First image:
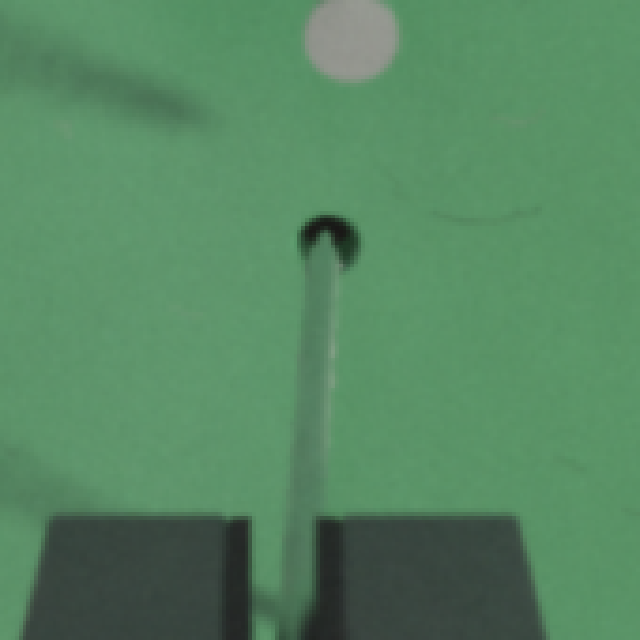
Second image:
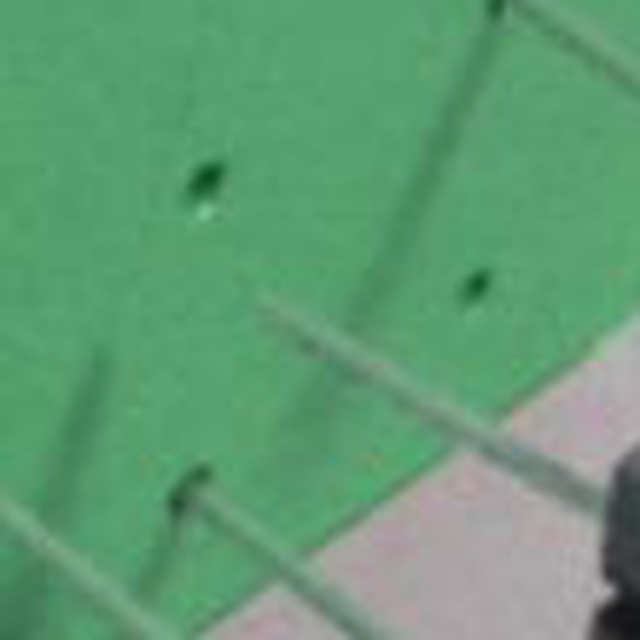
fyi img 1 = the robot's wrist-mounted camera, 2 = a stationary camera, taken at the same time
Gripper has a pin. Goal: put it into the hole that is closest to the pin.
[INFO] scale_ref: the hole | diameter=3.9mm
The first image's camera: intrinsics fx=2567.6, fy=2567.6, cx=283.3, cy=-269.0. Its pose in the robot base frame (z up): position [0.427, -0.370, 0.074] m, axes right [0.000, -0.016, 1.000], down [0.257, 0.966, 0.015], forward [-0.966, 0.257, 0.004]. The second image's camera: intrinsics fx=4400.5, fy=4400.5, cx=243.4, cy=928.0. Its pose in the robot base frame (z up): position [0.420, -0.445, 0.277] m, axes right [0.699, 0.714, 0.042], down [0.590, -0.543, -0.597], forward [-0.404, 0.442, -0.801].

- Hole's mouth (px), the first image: (327, 244)
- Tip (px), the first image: (325, 233)
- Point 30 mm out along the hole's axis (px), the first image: (336, 495)
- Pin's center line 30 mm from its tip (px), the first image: (299, 583)
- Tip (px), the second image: (238, 292)
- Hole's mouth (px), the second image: (204, 190)
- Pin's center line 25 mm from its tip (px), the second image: (563, 486)
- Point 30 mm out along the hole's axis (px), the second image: (540, 443)
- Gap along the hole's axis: 7.8 mm
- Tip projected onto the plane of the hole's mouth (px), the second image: (153, 227)
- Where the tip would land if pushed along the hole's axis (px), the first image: (323, 179)

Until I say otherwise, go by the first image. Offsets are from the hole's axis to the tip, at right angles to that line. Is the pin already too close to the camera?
Yes

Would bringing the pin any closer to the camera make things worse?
Yes

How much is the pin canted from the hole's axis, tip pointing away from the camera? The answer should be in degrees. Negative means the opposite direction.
-10

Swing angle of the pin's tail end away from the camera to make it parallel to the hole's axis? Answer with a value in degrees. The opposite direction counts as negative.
-10

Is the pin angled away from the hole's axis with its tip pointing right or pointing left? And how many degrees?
Right, 4°

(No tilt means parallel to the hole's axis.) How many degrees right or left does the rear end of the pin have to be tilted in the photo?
4° right.

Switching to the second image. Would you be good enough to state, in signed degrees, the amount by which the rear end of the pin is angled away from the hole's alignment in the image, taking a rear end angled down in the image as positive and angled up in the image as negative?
-6°
